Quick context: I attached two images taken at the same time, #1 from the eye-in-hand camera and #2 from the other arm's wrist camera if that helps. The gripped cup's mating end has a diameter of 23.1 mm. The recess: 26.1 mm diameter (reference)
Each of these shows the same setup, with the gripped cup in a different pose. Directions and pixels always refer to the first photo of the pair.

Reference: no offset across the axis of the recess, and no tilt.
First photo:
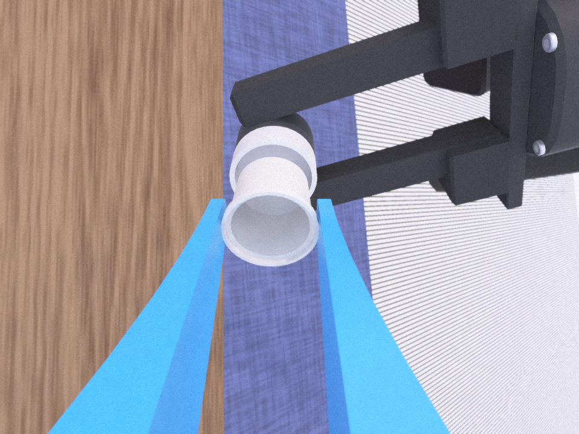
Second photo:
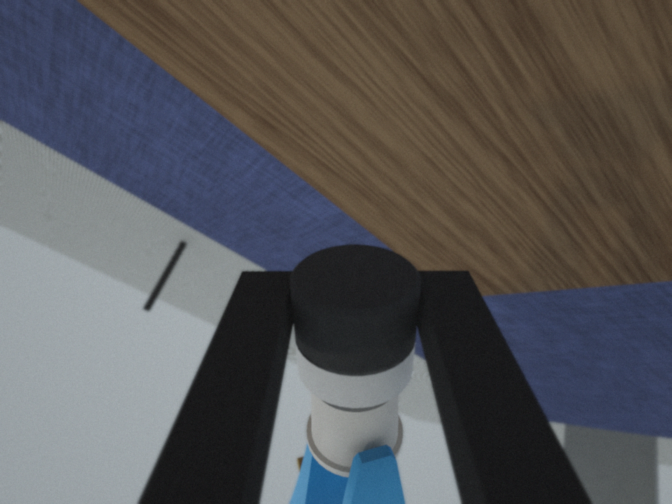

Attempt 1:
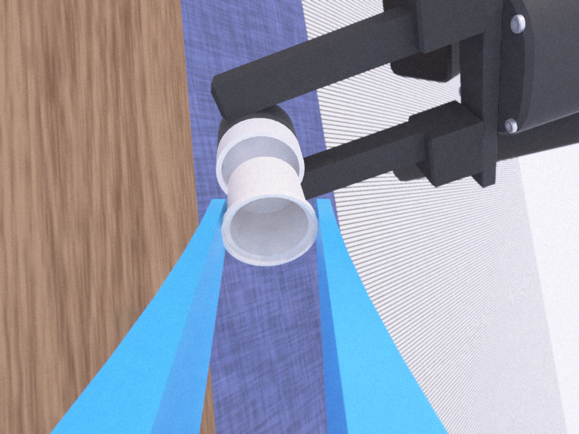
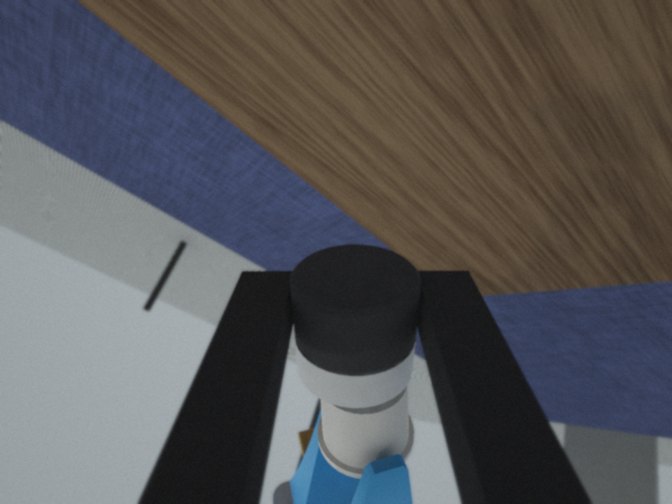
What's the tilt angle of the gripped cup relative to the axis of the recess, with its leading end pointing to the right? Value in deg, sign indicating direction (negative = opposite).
0
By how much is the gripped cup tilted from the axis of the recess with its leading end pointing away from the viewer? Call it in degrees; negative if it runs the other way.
-2
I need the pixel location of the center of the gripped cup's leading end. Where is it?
(264, 187)
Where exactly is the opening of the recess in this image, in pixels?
(260, 171)
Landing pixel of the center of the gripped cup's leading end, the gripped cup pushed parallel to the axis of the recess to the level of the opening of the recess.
(262, 177)
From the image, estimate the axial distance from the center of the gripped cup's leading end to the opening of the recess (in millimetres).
6 mm

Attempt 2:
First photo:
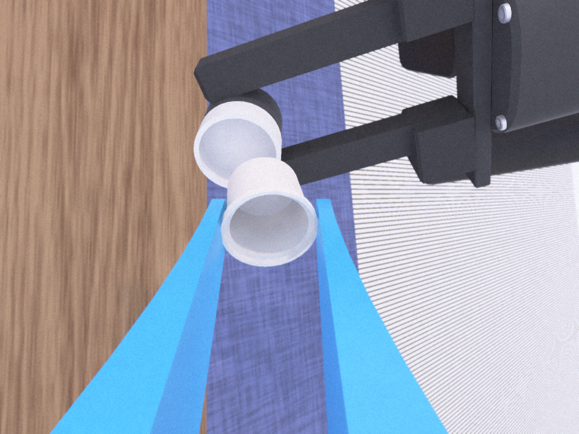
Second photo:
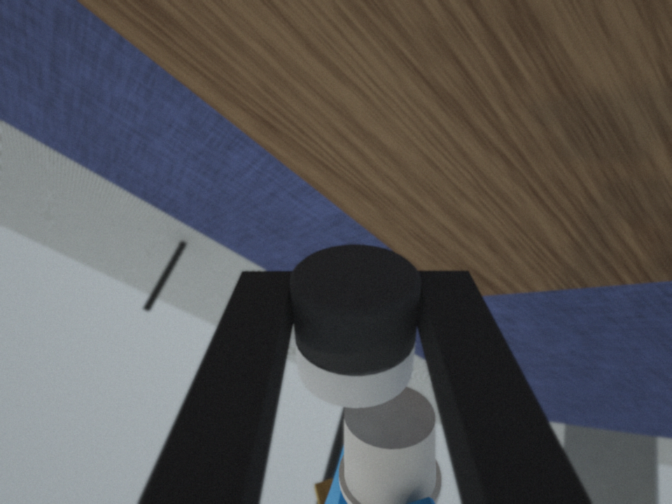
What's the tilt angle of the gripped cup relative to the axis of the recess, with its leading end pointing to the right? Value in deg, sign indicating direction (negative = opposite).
-8
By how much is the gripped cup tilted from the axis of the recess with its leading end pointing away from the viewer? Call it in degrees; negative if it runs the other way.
2
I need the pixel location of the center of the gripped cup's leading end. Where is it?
(263, 188)
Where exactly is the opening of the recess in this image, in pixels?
(237, 154)
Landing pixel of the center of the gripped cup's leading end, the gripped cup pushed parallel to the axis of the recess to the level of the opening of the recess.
(265, 170)
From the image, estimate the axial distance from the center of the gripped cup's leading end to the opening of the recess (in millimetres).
11 mm

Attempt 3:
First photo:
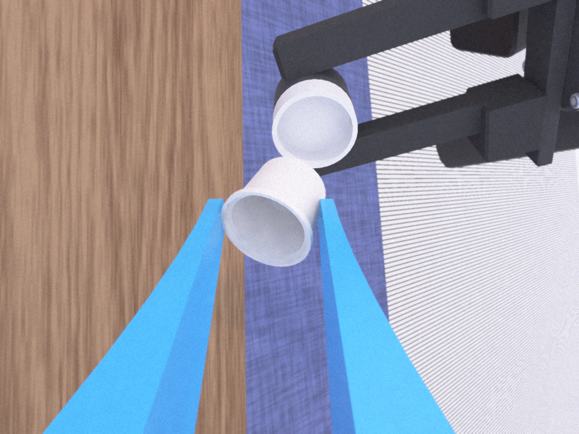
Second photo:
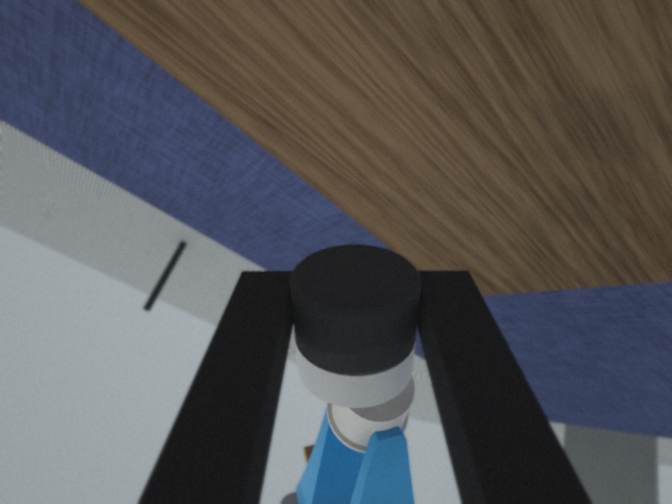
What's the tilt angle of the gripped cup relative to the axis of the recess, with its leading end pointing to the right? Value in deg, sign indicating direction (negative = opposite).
20
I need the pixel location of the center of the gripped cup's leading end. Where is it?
(291, 188)
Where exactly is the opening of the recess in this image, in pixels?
(314, 132)
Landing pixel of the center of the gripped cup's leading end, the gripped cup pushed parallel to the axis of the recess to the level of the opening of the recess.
(291, 156)
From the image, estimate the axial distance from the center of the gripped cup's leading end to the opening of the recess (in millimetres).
19 mm
